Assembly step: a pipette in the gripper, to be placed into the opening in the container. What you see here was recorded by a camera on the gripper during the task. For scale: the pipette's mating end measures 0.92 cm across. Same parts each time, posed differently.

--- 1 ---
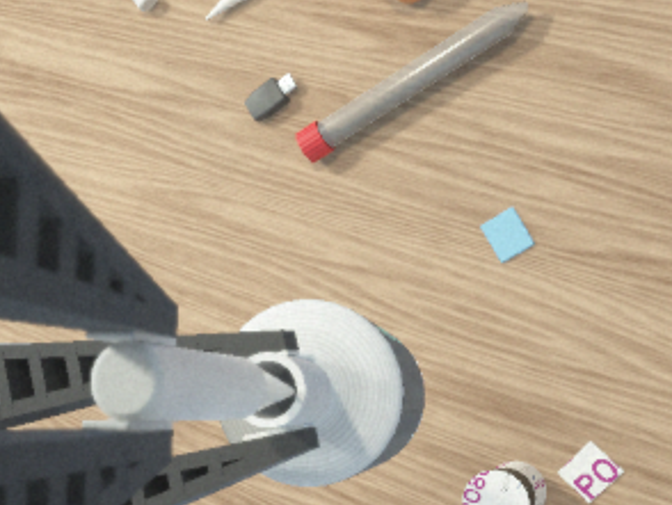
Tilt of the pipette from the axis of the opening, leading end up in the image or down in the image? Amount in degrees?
0°
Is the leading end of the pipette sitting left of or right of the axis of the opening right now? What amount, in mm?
Right, 4 mm
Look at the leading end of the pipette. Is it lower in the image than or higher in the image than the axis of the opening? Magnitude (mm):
0 mm
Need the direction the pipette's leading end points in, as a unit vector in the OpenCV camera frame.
[0.40, 0.03, 0.92]

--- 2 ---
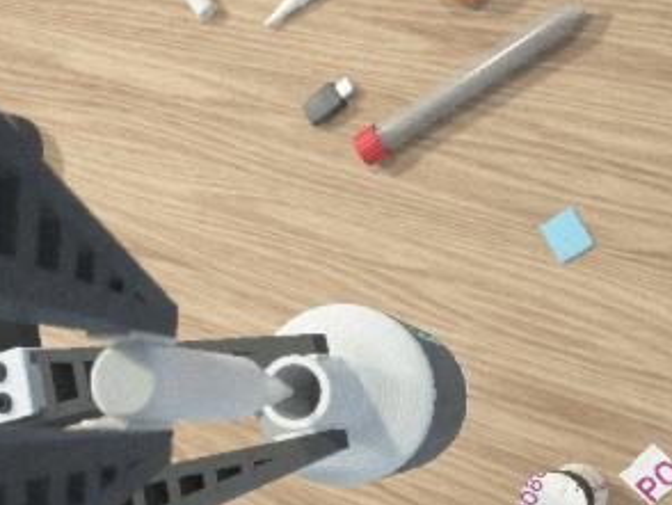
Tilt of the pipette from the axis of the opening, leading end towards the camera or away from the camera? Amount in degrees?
0°
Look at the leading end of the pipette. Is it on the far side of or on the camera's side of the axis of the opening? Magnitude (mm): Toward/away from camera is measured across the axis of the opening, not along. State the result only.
Camera's side, 2 mm
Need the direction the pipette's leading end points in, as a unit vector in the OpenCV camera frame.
[0.40, 0.03, 0.92]

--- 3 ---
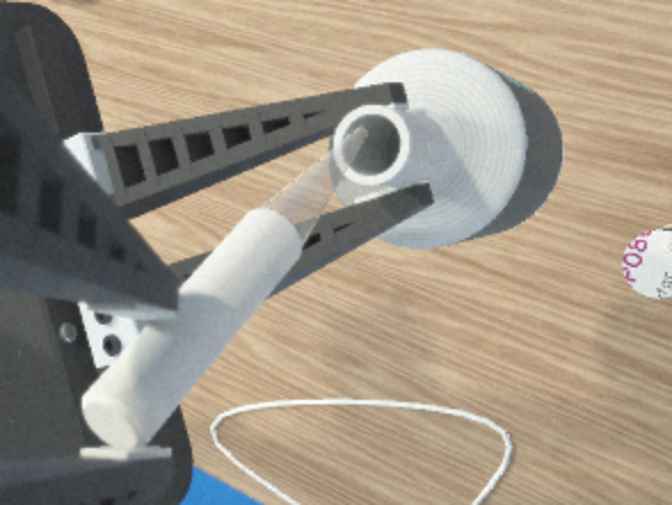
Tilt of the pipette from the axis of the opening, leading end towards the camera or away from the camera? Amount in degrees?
Towards, 7°
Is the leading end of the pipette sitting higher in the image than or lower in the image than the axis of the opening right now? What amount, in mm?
Higher, 2 mm
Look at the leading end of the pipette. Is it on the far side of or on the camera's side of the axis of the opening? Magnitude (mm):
Camera's side, 4 mm
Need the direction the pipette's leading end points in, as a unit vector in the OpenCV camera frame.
[0.55, -0.65, 0.53]

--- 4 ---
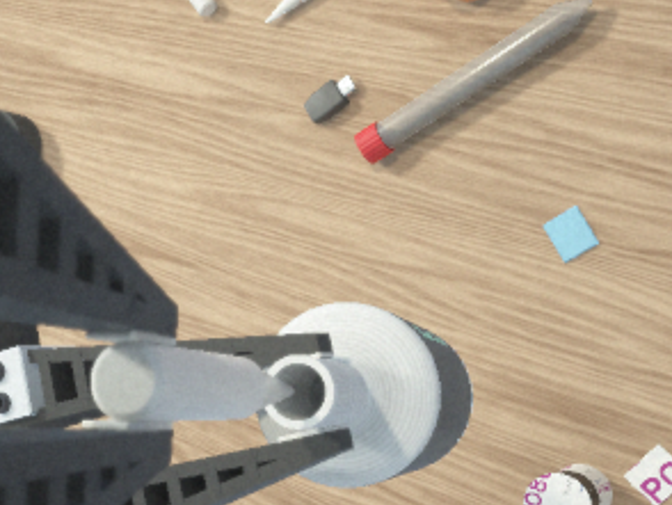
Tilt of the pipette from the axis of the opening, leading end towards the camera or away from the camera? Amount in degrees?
0°
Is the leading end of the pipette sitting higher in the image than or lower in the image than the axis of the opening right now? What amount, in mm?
0 mm
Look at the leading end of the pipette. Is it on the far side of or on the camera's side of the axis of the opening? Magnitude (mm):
0 mm
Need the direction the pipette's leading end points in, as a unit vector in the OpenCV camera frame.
[0.40, 0.03, 0.92]
